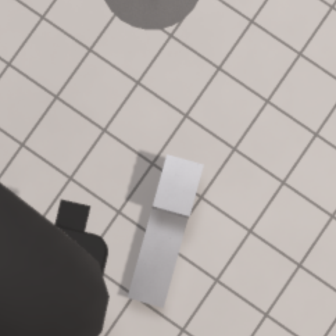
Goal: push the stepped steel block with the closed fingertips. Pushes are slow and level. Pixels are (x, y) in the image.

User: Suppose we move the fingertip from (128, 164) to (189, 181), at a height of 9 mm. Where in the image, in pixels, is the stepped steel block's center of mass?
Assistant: (169, 215)

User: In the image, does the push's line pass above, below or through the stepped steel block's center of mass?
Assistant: Above it

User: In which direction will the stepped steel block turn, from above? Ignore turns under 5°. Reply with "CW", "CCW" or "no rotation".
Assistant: CW
